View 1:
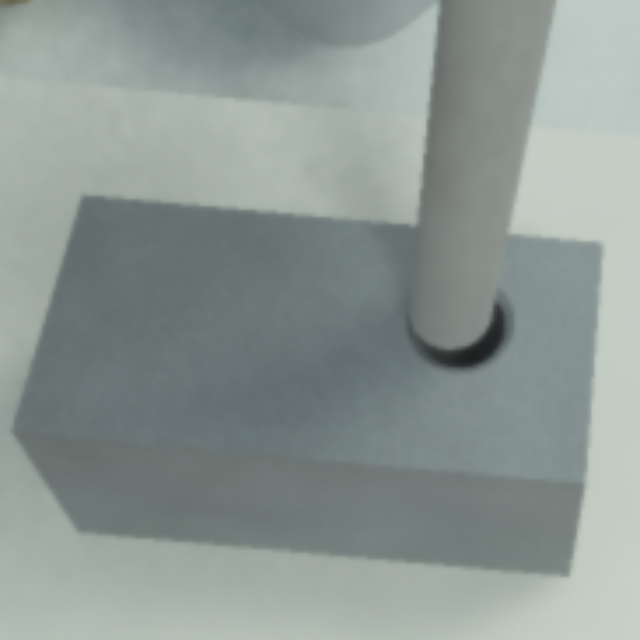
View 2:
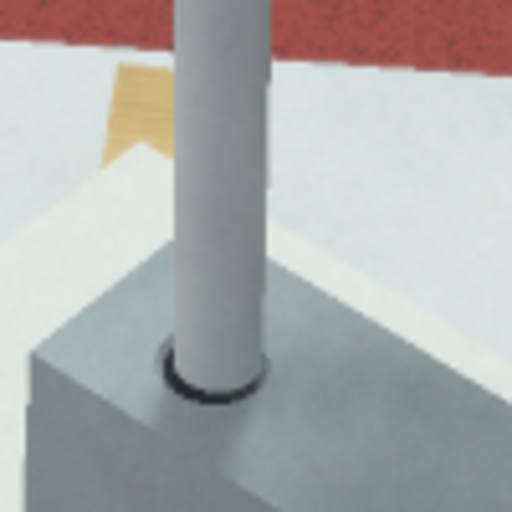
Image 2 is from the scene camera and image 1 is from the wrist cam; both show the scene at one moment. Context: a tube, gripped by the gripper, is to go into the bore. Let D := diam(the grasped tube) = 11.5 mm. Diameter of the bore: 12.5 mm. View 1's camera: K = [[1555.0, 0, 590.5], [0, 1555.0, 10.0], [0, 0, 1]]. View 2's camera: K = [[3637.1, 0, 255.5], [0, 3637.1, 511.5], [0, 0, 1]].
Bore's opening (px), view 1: (461, 322)
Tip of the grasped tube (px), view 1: (450, 309)
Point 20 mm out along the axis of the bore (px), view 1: (459, 256)
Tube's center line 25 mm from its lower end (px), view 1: (463, 225)
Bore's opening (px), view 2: (211, 364)
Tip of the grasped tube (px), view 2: (218, 361)
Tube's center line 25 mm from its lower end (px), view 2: (220, 211)
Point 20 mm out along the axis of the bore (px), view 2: (222, 251)
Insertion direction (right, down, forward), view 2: [-0.08, 0.68, 0.73]
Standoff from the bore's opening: 2.1 mm
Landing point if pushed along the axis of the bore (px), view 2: (217, 372)
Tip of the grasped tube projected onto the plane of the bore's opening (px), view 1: (450, 316)
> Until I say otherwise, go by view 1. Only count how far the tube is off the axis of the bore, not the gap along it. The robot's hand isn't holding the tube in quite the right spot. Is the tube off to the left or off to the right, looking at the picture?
It's off to the left.
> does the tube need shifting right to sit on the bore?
yes
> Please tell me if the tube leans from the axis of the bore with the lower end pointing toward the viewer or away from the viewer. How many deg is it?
1 degree away
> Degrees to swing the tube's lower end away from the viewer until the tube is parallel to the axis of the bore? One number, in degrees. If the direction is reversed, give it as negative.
-1
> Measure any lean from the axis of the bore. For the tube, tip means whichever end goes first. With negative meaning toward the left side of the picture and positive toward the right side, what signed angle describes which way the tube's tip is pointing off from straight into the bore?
-4°
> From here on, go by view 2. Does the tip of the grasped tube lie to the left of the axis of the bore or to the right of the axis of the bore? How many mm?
0.9 mm right
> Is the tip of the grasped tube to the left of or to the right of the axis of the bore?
Right
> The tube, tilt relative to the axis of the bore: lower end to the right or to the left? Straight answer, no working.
Right
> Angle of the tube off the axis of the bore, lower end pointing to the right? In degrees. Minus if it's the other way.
+4
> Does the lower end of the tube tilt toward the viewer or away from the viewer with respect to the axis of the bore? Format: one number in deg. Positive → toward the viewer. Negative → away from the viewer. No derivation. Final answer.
+2
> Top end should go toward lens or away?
toward
